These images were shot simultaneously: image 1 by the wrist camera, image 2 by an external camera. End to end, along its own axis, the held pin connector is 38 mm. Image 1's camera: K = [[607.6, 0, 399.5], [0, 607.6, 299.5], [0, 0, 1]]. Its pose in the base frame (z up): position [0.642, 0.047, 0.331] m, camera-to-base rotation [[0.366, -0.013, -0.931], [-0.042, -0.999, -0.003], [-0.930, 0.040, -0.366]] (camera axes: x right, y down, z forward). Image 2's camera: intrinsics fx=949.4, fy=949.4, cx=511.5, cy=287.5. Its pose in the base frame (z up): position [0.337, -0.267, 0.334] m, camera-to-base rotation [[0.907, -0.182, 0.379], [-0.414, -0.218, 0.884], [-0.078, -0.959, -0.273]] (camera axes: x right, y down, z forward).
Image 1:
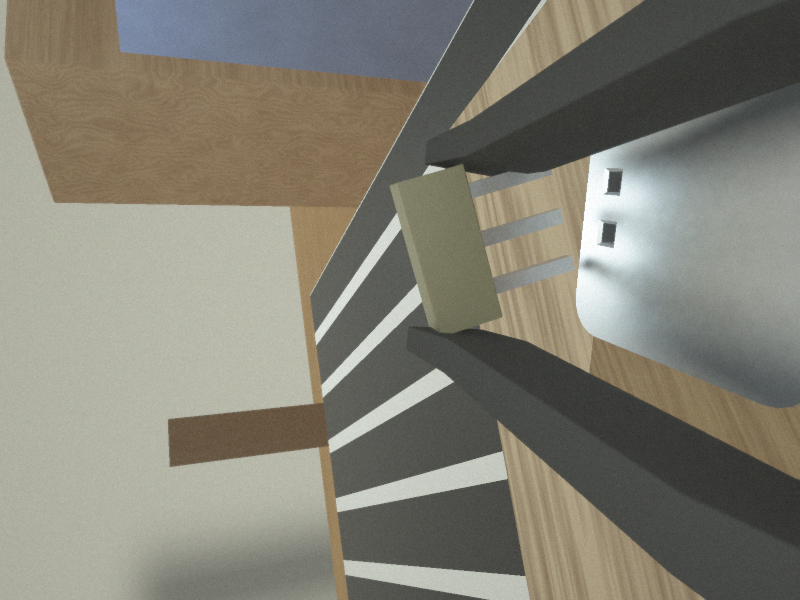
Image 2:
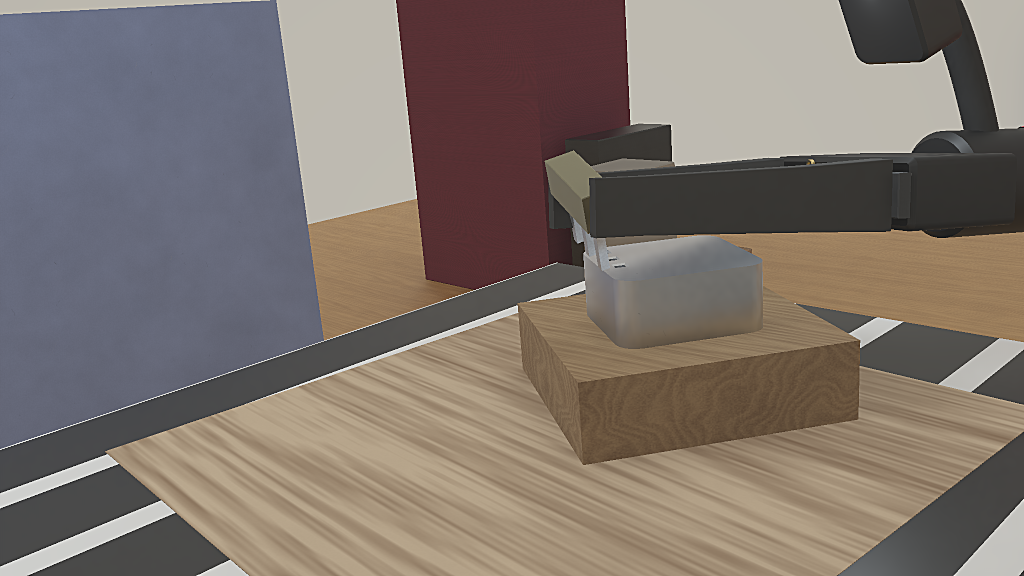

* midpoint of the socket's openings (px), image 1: (612,181)
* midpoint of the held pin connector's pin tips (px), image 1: (559,215)
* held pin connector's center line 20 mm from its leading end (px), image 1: (483,238)
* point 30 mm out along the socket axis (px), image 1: (499,177)
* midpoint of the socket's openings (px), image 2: (611,258)
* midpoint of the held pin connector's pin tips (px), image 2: (591,253)
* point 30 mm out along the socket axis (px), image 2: (608,188)
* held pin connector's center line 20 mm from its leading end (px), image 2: (584,212)
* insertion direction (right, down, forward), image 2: [0.08, 0.96, 0.27]
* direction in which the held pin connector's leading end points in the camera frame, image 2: [0.19, 0.80, 0.57]
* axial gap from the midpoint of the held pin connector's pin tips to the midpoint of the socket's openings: 5.7 mm
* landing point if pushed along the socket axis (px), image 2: (592,266)
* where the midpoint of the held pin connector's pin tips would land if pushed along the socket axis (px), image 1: (578,215)
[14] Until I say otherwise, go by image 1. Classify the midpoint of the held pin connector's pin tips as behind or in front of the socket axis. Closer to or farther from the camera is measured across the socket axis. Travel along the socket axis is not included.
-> behind
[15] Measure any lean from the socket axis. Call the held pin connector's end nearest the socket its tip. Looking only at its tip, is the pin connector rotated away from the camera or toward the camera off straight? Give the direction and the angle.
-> Toward the camera, 12°
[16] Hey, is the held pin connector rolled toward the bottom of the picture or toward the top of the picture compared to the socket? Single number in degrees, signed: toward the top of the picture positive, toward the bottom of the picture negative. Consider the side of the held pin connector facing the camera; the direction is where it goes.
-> 6
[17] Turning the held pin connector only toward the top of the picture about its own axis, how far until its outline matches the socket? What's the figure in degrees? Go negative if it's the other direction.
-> -6
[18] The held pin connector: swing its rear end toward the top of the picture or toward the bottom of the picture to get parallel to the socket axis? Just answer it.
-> up
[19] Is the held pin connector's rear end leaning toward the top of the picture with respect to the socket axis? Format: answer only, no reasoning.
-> no
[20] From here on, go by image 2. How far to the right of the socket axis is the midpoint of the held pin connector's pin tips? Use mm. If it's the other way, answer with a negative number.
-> -8.2
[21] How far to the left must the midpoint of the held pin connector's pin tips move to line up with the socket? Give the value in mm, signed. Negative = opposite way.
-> -8.2
